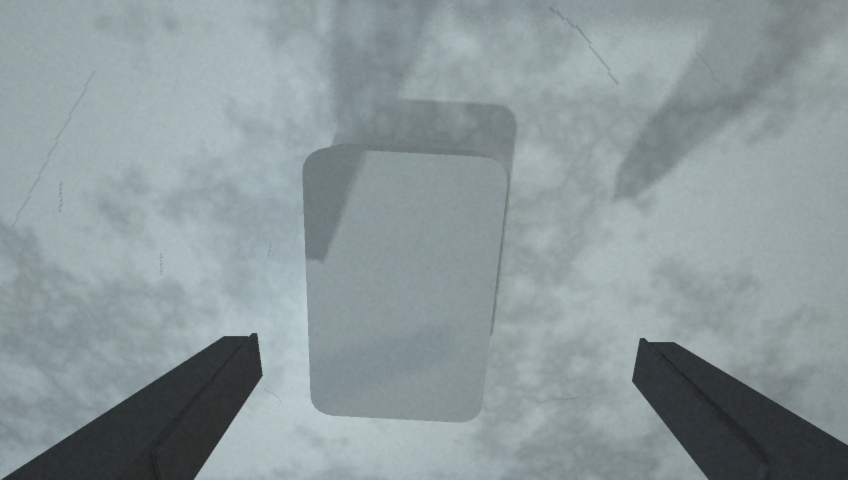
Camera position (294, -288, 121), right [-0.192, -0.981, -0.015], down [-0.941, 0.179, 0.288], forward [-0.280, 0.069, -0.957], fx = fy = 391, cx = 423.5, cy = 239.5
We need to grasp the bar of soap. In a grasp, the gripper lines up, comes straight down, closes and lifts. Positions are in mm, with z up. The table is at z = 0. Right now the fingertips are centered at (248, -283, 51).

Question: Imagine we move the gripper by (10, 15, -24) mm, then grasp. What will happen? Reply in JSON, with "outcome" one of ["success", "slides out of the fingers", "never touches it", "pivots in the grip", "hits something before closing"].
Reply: {"outcome": "never touches it"}

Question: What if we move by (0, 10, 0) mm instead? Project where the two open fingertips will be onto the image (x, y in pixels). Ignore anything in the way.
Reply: (214, 361) and (584, 367)
